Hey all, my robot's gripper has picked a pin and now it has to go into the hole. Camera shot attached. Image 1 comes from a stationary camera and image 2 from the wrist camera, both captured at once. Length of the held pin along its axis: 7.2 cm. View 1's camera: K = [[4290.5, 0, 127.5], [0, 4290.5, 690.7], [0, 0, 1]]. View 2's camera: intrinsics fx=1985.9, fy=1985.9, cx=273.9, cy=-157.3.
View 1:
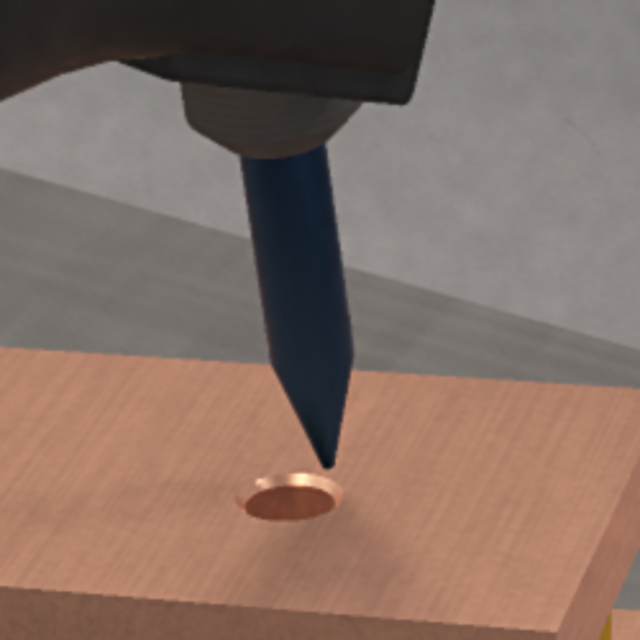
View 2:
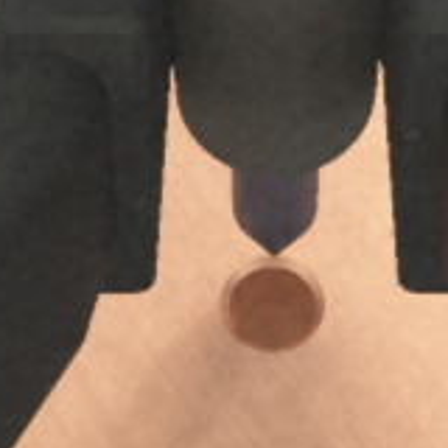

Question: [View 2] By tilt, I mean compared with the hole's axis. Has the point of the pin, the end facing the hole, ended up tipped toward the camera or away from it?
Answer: Away from it
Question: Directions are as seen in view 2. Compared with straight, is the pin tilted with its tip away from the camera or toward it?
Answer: It's tilted with its tip away from the camera.
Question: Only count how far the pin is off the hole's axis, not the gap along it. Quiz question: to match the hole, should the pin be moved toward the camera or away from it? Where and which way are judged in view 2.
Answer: Toward it
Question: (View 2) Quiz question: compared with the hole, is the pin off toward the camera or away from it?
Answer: Away from it
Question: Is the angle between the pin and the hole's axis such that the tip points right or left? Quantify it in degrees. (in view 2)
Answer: 0 degrees
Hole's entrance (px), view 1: (289, 497)
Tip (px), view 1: (328, 466)
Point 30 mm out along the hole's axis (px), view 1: (263, 48)
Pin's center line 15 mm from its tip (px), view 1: (298, 257)
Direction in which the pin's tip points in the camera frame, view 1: [0.15, 0.83, 0.54]
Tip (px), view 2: (274, 250)
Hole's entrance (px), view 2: (272, 303)
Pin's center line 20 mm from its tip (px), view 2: (275, 125)
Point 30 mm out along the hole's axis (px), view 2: (269, 56)
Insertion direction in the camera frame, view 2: [0.00, 0.62, 0.78]
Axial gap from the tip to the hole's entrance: 1 mm
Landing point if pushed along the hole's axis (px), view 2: (274, 257)
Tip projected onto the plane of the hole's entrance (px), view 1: (329, 481)
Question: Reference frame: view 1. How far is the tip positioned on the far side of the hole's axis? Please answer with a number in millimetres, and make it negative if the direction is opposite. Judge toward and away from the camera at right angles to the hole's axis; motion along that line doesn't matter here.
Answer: 2
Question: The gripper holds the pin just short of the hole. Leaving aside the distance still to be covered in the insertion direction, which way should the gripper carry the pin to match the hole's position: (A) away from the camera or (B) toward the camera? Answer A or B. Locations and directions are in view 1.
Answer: B
